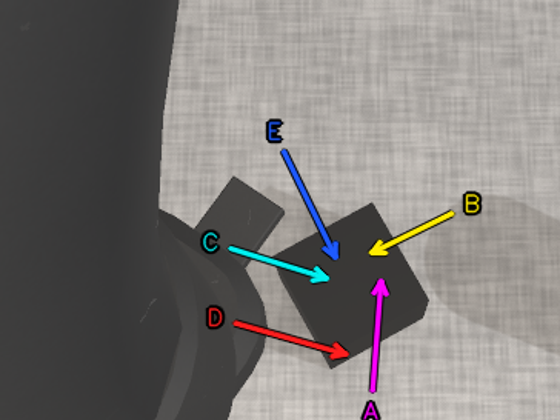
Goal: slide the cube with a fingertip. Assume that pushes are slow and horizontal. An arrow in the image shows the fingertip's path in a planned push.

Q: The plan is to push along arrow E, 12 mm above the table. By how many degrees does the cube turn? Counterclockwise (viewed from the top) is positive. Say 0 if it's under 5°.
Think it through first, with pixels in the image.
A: The push goes from [283, 151] to [335, 257].
In the image, it goes mostly down.
The center of mass is at [350, 288]. Projected to the push's height, it's at [351, 292].
The push's line passes through the center of mass.
Pushing down, through the center of mass, slides it with almost no turn.
Answer: 0
